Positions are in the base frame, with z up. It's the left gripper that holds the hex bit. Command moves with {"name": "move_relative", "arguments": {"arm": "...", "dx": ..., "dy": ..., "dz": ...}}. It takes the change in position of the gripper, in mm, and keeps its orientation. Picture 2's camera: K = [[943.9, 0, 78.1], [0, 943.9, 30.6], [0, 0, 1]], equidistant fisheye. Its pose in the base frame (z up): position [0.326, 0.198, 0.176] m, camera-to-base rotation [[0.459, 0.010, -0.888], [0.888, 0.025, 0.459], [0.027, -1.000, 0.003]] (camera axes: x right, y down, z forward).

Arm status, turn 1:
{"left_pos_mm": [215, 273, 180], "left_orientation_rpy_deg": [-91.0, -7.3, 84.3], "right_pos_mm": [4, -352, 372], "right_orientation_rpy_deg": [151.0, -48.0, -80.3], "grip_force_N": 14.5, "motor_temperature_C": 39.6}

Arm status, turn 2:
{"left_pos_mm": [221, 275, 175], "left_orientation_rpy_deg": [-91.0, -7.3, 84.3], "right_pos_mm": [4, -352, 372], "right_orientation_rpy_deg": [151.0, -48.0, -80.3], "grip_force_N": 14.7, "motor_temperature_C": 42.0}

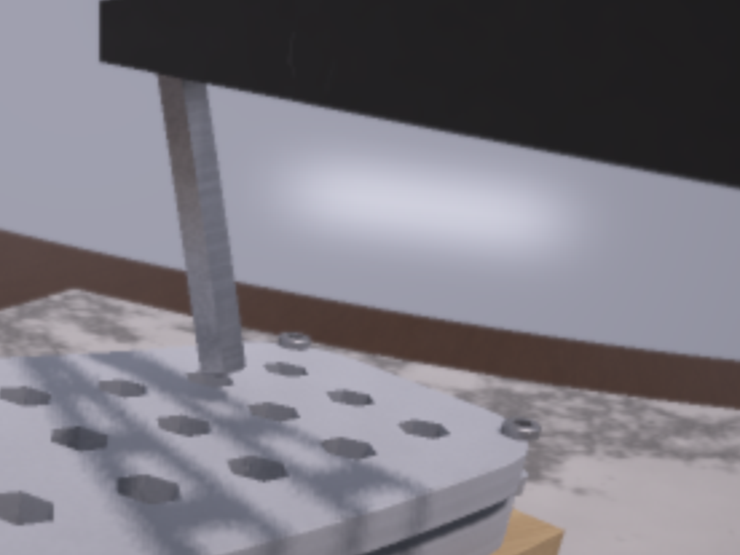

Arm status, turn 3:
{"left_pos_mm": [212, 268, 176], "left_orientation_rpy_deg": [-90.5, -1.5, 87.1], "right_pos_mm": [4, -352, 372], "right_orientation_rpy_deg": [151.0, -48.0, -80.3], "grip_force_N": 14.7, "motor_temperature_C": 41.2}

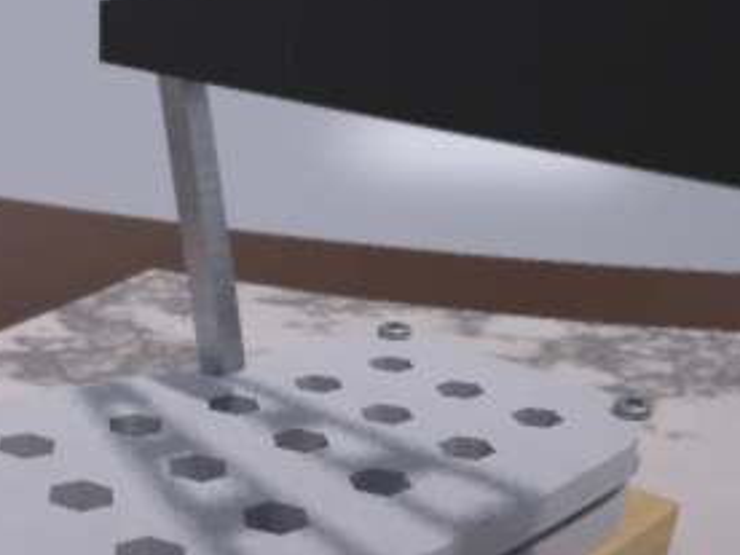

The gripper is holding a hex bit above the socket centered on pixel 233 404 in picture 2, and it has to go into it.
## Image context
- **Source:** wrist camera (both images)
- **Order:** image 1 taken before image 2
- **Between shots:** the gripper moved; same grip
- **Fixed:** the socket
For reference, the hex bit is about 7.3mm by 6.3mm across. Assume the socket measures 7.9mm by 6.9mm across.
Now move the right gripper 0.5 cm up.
{"name": "move_relative", "arguments": {"arm": "right", "dx": 0, "dy": 0, "dz": 5}}
